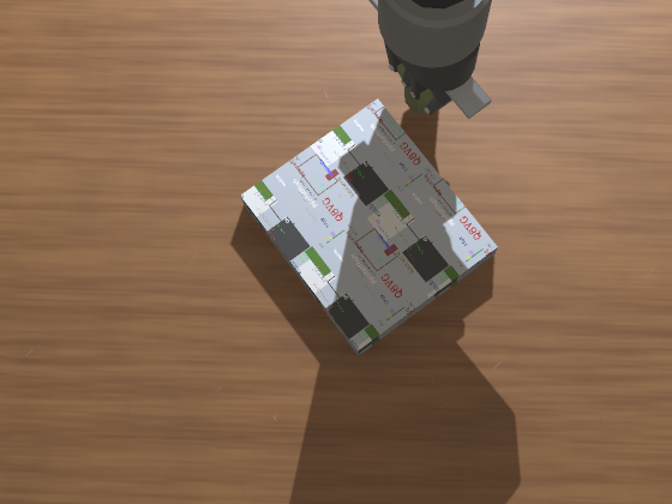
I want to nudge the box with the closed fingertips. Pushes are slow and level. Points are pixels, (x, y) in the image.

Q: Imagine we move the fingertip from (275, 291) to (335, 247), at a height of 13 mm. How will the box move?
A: It slides along with almost no turn.
